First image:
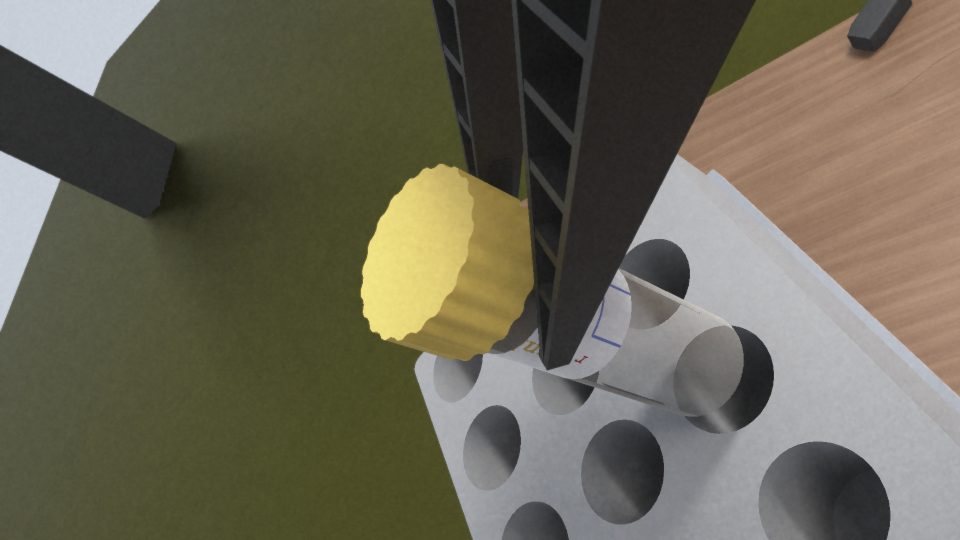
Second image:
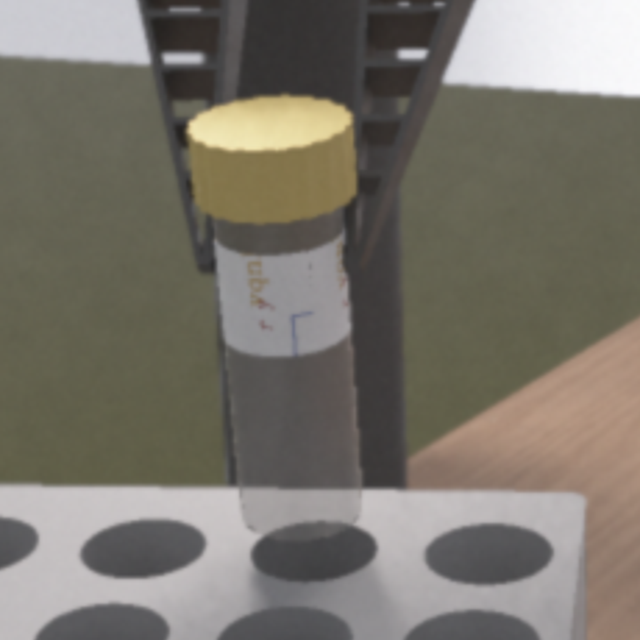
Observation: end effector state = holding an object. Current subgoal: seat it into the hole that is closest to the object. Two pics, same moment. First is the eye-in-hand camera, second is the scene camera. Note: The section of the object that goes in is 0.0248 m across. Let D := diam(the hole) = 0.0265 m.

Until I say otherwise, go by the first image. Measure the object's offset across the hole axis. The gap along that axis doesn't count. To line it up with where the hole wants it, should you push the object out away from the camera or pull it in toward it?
Pull in
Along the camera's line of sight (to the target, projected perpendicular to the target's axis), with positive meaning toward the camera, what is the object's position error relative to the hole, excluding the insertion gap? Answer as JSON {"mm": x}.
{"mm": -1.7}
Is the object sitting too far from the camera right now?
Yes
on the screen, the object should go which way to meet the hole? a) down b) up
a
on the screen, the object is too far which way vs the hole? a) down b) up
b
